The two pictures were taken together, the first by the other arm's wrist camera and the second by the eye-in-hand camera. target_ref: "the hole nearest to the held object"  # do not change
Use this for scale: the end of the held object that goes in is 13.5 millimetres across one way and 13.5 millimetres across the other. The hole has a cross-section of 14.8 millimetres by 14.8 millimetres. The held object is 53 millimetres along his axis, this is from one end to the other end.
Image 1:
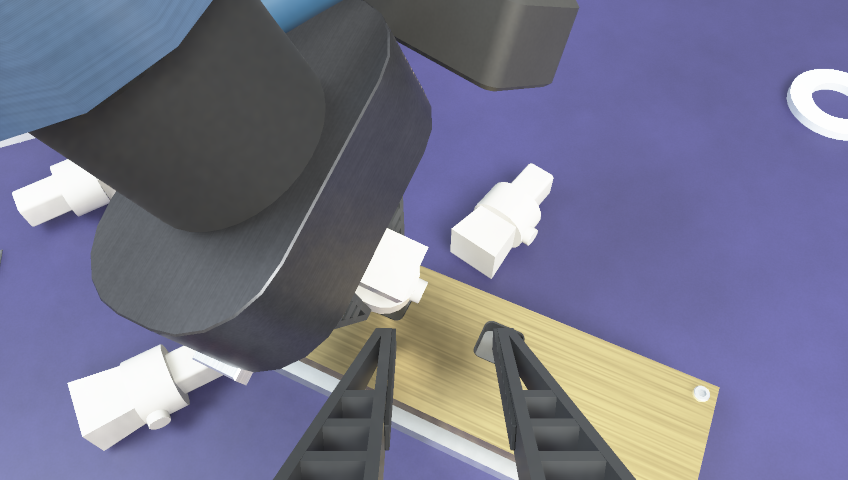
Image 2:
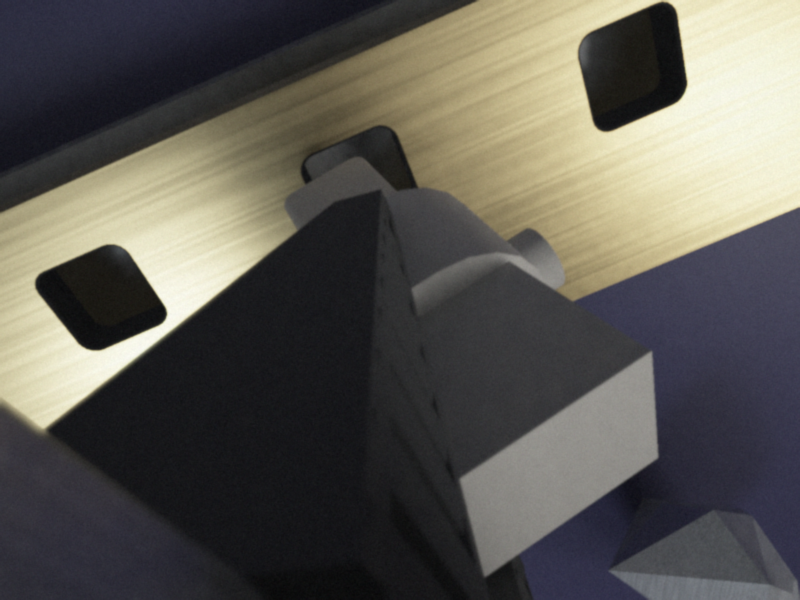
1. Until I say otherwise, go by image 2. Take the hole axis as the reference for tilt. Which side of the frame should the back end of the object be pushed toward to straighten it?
Left
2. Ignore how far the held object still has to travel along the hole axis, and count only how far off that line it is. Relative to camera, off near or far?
Far
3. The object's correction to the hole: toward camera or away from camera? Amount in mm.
Toward camera, 0.9 mm.
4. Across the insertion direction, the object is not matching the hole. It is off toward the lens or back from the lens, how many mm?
Back from the lens, 0.9 mm.
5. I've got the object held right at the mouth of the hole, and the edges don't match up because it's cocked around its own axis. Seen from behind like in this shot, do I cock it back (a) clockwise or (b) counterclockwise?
a
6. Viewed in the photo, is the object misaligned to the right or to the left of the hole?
Left
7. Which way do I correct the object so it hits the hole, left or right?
right
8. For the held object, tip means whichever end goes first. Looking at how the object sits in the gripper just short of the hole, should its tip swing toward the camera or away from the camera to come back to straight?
Its tip should swing 13.1° away from the camera.
